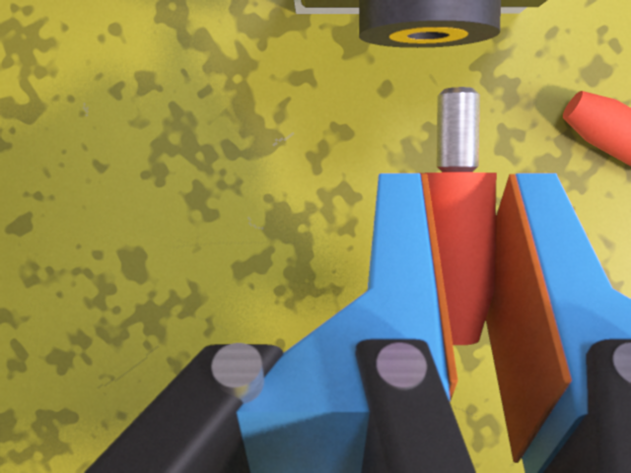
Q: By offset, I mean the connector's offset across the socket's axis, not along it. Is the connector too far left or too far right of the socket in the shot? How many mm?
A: Right, 4 mm
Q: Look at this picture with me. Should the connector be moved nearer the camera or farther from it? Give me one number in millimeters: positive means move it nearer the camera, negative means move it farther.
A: -2 mm
